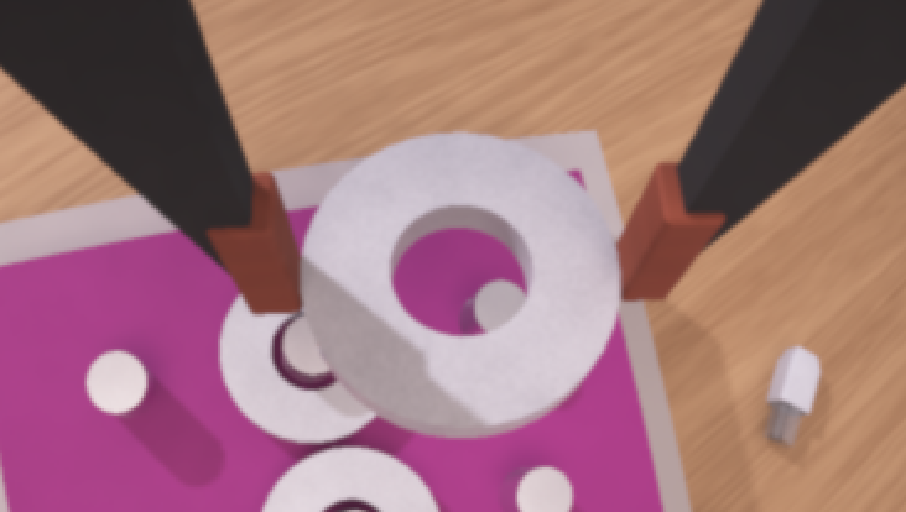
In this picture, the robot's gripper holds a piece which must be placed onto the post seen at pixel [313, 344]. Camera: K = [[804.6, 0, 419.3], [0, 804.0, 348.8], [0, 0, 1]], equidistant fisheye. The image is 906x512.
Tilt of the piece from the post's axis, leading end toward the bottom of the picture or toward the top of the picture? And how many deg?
8° down
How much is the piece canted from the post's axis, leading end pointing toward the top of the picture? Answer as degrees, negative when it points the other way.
-8
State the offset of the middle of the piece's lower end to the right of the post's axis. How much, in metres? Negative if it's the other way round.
0.017
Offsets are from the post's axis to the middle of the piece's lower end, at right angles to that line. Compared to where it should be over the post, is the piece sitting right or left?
right
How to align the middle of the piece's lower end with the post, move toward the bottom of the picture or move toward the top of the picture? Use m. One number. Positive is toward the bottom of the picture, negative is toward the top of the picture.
-0.004
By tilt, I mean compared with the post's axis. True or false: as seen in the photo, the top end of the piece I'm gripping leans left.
True
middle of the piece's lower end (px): (459, 288)
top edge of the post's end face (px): (314, 314)
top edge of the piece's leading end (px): (456, 157)
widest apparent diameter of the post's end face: 61 px
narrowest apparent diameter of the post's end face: 59 px
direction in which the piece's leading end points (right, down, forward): [0.00, 0.31, 0.95]
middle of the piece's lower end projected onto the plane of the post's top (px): (385, 361)
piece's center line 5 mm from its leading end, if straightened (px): (467, 279)
